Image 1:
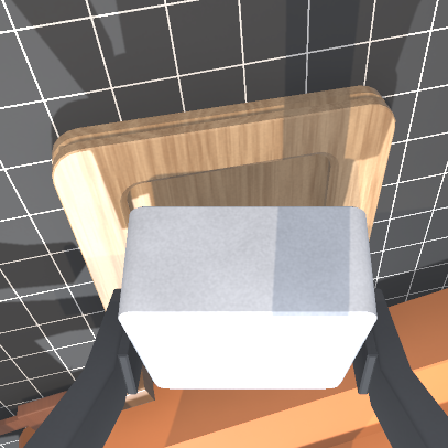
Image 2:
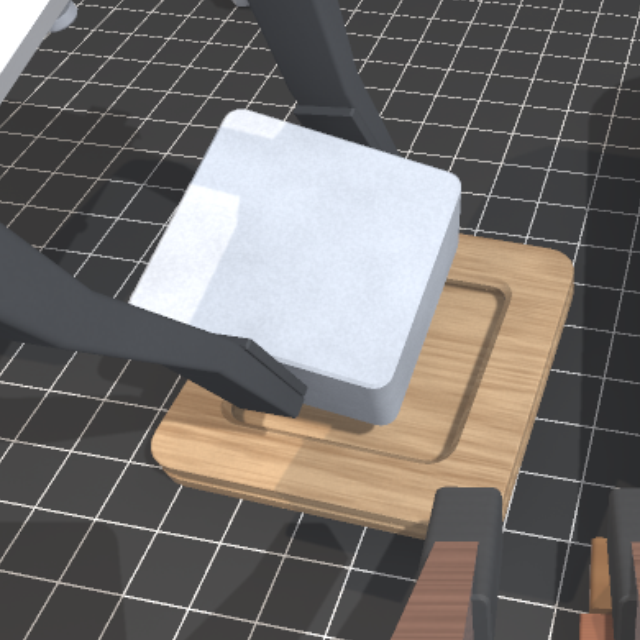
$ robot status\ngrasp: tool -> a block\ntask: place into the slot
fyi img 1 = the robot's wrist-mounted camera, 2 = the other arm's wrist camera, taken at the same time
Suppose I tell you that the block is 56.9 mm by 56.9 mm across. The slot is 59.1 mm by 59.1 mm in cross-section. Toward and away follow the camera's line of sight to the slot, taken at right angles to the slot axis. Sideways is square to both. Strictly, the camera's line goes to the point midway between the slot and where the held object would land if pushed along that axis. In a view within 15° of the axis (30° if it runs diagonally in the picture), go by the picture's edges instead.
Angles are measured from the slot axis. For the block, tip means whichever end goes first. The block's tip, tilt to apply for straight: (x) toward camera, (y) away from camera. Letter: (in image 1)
y

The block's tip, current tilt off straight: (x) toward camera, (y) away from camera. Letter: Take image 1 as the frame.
x

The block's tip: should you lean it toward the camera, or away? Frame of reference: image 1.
away

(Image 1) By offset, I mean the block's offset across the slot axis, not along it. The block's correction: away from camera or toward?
Away from the camera.

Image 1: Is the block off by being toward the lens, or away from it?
Toward the lens, 10.5 mm.

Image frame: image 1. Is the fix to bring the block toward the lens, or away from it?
Away from the lens, 10.5 mm.

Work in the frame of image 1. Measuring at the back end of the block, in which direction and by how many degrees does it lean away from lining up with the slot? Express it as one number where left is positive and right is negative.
+15°

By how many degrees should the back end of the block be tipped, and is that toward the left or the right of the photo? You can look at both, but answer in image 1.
15°, toward the right.
